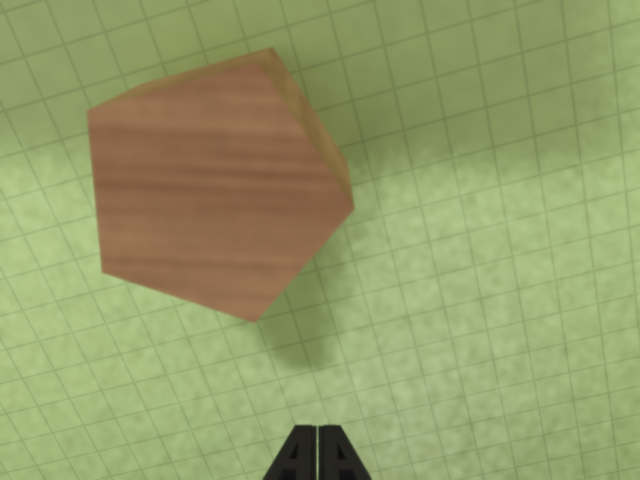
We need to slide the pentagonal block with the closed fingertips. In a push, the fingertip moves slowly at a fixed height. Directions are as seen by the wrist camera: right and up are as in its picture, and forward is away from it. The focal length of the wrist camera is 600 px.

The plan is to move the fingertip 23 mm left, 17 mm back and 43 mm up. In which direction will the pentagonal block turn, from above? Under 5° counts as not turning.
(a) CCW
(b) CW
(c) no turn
b
